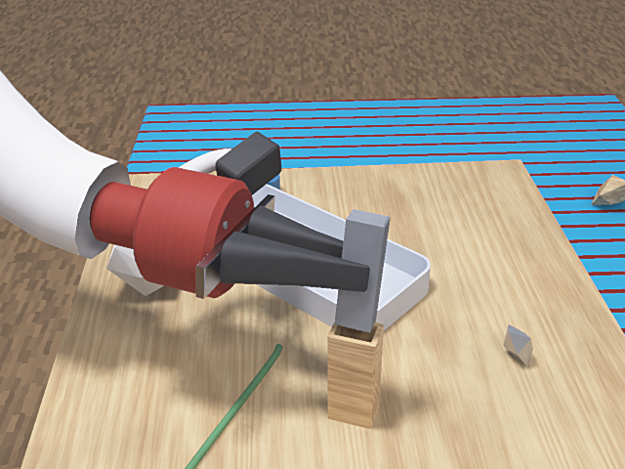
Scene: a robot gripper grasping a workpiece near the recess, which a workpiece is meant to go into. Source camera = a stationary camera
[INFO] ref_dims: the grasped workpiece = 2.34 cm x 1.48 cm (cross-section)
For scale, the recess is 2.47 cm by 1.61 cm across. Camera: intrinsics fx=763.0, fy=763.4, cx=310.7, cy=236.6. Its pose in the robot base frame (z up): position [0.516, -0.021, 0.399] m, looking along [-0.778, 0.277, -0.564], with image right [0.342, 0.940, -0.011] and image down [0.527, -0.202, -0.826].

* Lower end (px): (355,323)
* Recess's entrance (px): (355,330)
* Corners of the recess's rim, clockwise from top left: (341,318), (377,326), (371,342), (333,334)
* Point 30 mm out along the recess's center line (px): (357,293)
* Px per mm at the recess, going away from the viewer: 1.0
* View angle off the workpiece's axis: 56.7°
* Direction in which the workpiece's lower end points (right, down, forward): [-0.08, 0.89, 0.46]
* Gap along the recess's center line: 5.1 mm
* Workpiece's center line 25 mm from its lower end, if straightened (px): (356,292)
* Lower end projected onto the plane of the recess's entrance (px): (355,329)
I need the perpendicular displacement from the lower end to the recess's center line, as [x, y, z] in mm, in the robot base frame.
[1.0, 0.2, 0.0]
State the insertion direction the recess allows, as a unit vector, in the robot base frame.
[0.00, 0.00, -1.00]
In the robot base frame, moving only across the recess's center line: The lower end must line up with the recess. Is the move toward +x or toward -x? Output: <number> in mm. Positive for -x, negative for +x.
-1.0
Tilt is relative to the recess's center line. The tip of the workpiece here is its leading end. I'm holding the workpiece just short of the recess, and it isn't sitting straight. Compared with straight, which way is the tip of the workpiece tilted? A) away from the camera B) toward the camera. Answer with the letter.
B
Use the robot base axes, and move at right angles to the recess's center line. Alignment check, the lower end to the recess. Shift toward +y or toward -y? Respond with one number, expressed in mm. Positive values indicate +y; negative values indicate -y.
0.2
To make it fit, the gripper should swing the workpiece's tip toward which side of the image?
Right
